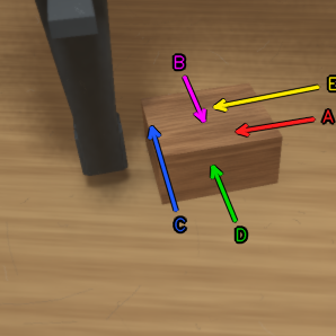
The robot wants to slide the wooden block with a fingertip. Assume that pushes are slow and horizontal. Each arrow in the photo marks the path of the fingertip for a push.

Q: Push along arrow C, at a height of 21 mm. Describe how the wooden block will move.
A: It slides, and turns clockwise by about 45° (seen from above).
